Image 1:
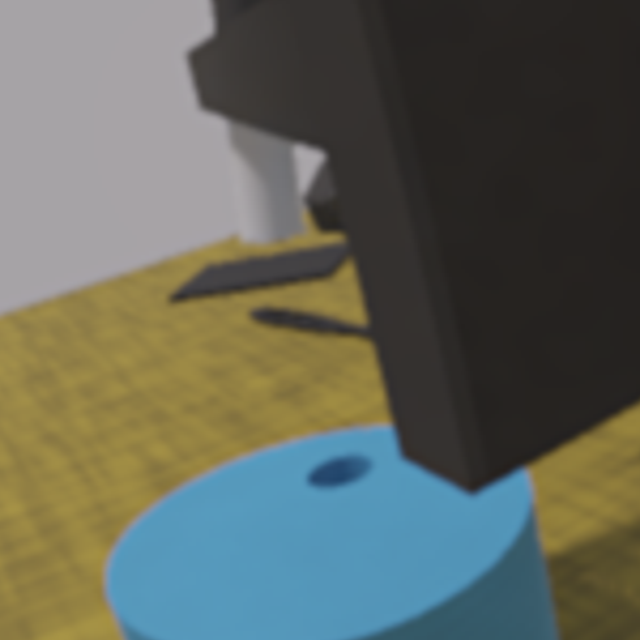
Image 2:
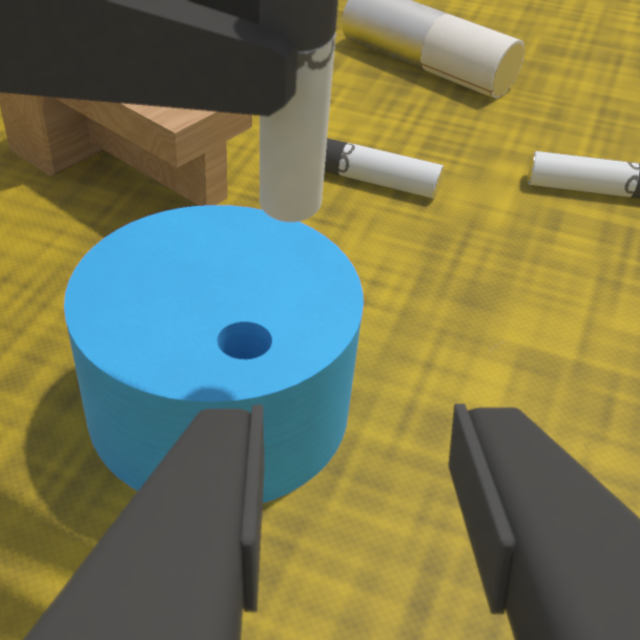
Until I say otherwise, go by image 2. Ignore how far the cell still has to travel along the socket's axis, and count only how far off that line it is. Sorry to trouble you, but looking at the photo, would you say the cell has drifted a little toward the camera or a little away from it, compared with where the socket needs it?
toward
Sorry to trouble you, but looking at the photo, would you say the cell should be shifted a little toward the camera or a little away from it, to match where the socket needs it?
away
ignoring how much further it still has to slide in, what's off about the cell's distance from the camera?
it's too close
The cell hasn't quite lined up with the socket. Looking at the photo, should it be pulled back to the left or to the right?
It should be pulled back to the left.
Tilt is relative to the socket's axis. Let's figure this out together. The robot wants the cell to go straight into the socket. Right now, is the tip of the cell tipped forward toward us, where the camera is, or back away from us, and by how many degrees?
Back away from us, 9 degrees.
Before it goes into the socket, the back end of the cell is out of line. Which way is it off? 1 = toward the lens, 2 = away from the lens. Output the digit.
1
